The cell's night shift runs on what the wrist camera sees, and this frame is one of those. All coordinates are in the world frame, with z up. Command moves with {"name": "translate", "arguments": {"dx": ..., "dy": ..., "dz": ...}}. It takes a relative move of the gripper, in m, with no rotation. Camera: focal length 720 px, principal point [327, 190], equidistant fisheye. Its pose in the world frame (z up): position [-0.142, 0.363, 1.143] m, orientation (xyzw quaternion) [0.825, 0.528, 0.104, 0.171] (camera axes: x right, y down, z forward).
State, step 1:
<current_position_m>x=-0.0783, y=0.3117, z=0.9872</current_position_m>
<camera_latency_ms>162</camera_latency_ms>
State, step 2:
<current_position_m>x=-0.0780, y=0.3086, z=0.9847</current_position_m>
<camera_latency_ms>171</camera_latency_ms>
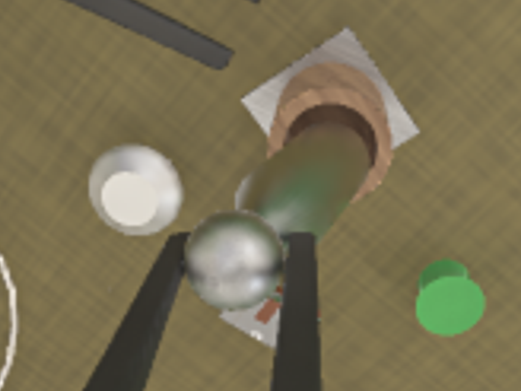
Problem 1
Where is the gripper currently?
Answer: x=-0.0780, y=0.3086, z=0.9847
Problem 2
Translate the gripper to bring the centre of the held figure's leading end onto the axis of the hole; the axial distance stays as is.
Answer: {"name": "translate", "arguments": {"dx": -0.0025, "dy": 0.0009, "dz": 0.0000}}
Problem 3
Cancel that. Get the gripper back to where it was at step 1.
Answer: {"name": "translate", "arguments": {"dx": -0.0003, "dy": 0.0031, "dz": 0.0025}}
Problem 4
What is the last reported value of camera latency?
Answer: 171 ms
